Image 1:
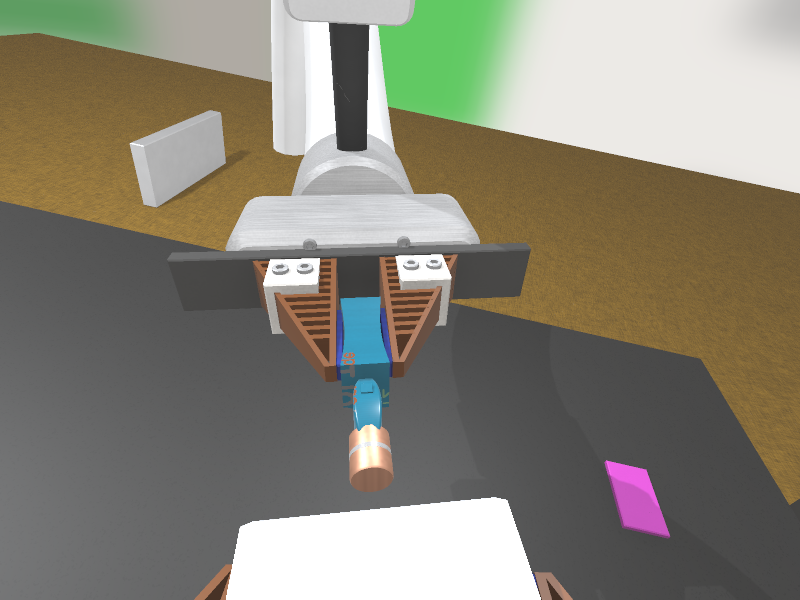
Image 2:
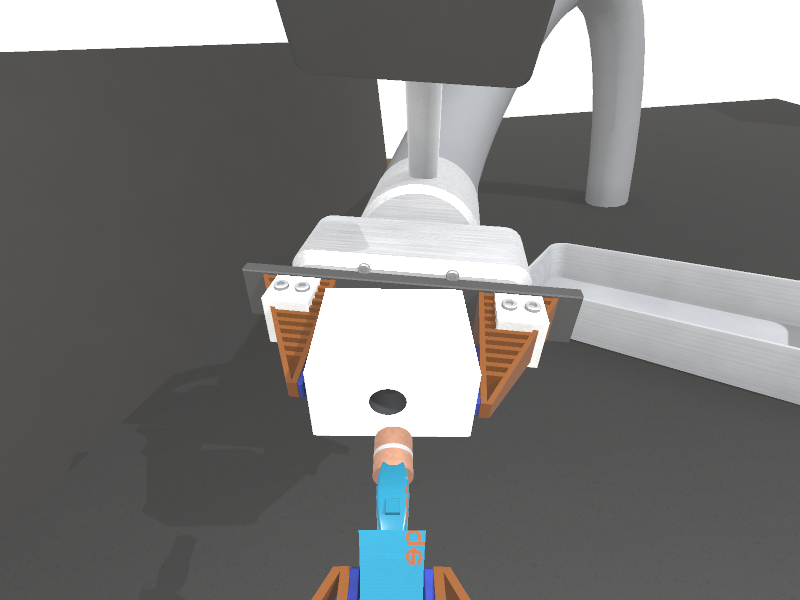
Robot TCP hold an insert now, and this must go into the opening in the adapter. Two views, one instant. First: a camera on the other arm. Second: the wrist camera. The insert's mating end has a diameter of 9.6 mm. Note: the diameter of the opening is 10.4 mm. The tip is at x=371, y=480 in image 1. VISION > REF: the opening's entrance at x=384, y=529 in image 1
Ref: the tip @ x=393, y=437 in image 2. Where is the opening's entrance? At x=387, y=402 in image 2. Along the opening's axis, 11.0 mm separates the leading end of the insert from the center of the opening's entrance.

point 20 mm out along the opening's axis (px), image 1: x=376, y=441
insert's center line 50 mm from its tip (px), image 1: x=362, y=333
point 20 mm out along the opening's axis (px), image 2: x=386, y=468
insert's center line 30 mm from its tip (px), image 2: x=391, y=567
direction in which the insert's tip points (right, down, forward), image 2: [0.00, -0.57, 0.82]
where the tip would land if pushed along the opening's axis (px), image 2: x=393, y=404
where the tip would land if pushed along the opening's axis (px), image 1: x=375, y=532
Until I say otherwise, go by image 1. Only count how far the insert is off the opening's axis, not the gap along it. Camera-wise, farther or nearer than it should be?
Farther
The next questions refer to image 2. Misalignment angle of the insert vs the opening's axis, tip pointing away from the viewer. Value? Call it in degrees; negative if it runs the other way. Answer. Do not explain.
0
